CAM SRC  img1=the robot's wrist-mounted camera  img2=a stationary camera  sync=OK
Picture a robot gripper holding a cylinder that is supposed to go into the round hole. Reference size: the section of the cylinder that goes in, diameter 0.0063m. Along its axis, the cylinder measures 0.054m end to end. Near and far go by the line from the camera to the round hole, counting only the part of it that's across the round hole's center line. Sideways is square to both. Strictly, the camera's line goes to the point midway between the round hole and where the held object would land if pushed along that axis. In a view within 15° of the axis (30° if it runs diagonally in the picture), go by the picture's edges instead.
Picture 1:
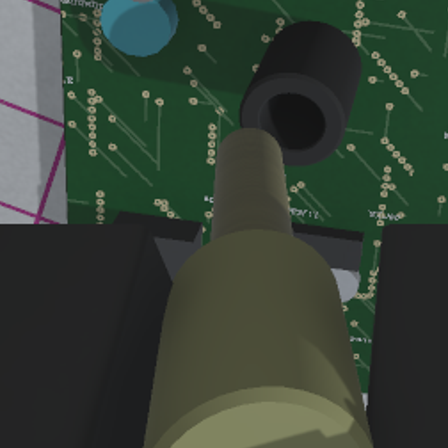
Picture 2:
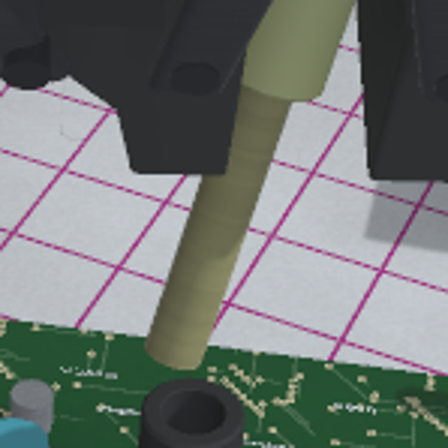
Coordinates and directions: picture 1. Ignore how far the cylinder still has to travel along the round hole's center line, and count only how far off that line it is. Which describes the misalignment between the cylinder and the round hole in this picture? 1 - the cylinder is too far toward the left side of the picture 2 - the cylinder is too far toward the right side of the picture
1
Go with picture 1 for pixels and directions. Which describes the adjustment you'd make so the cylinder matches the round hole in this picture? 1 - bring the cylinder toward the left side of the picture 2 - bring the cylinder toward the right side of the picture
2
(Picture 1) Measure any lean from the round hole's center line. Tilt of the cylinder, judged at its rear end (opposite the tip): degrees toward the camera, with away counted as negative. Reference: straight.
17.2°
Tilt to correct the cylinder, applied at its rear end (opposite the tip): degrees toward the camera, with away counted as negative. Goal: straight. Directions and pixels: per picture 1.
-17.2°
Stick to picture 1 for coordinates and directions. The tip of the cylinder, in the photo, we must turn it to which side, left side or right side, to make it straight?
right
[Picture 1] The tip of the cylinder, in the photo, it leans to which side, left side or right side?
left
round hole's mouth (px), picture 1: [291, 122]
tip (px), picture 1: [249, 158]
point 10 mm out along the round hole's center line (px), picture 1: [272, 171]
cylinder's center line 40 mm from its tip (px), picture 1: [256, 357]
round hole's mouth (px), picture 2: [193, 411]
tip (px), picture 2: [172, 353]
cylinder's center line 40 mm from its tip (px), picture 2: [289, 14]
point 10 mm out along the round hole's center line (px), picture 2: [199, 341]
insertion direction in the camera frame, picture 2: [-0.05, 0.81, 0.58]
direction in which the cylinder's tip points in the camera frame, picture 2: [-0.28, 0.88, 0.37]
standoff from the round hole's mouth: 8.0 mm
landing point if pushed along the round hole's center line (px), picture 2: [168, 408]
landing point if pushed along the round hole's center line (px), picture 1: [266, 119]
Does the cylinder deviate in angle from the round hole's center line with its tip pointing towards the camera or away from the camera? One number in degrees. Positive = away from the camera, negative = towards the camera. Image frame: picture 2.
-13.9
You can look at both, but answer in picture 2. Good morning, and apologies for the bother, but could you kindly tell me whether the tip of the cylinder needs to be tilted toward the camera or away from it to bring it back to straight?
Away
